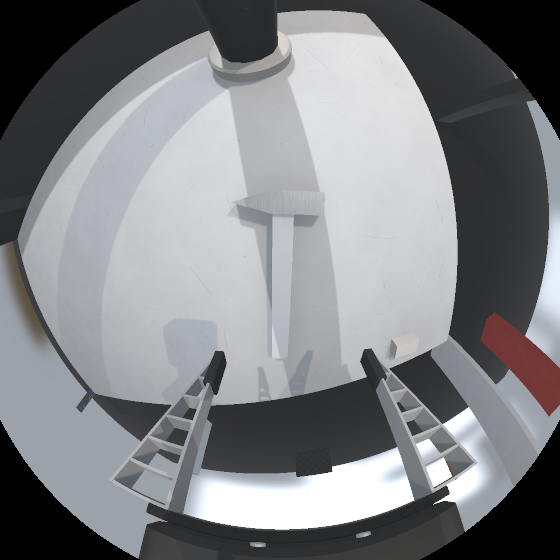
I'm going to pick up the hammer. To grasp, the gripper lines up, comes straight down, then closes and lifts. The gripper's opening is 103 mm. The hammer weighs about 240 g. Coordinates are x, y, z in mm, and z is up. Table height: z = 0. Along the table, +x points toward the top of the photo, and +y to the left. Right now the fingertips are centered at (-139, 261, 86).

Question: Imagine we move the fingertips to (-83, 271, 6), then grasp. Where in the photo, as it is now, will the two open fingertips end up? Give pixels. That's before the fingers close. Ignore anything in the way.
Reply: (229, 256) and (333, 256)

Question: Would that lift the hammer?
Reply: Yes
